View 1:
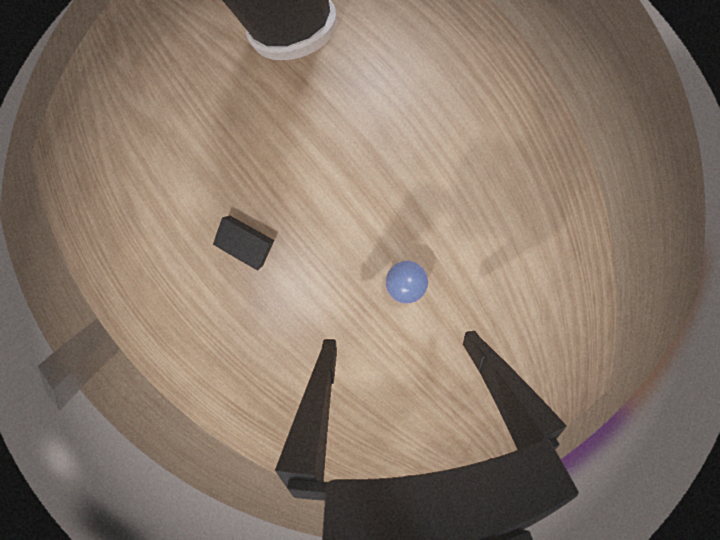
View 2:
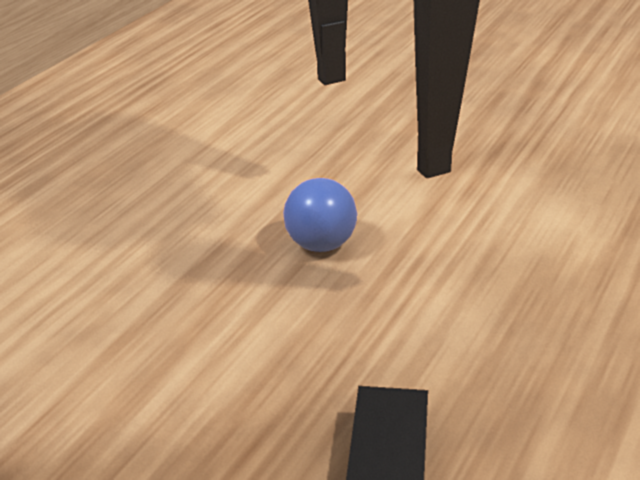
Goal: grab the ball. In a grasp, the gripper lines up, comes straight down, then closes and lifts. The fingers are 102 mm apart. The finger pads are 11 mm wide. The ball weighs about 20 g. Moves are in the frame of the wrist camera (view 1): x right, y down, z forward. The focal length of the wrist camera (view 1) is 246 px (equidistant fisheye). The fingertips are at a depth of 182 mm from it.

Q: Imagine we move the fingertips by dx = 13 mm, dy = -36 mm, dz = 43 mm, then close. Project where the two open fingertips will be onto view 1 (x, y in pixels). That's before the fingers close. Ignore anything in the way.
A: [354, 294] and [459, 289]

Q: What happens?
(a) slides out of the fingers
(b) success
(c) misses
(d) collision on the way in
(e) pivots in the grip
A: b

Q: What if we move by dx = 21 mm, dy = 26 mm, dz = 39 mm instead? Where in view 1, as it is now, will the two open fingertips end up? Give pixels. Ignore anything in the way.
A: [363, 359] and [465, 351]

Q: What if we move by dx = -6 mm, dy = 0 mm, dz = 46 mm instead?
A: [334, 331] and [439, 326]

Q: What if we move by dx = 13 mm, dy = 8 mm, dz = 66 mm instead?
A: [355, 334] and [449, 328]

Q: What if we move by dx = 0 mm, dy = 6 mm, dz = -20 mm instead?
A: [334, 363] and [472, 353]

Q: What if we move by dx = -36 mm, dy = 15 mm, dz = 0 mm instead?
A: [292, 362] and [420, 359]

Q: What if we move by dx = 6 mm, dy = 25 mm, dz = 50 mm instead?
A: [347, 355] and [447, 349]
